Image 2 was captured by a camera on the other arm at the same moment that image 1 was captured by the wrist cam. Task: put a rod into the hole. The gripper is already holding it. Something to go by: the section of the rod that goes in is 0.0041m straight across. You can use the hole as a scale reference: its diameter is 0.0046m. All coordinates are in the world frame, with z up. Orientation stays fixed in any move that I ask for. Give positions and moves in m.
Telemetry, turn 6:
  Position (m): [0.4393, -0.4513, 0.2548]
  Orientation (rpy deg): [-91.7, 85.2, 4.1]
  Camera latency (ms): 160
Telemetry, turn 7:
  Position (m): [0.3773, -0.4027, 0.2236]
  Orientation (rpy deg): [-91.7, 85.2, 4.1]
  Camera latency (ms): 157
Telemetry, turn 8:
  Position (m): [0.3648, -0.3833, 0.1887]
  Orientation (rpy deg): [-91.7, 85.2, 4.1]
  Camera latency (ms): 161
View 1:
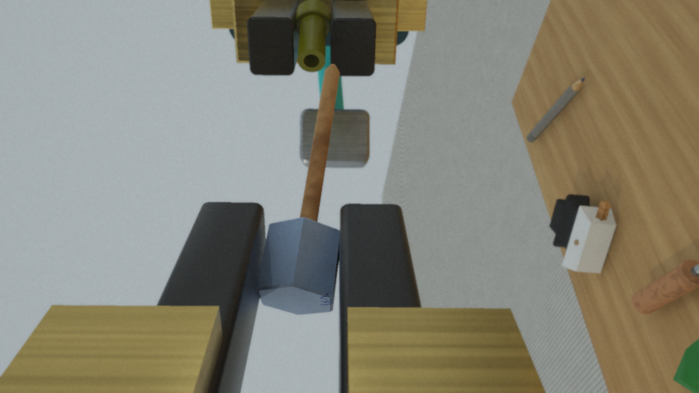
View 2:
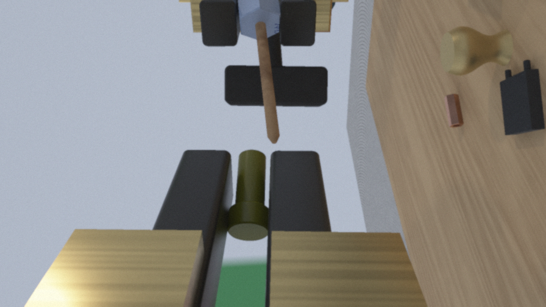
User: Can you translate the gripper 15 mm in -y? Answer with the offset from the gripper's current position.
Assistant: [0.0000, -0.0150, 0.0000]
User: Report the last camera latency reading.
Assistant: 161 ms
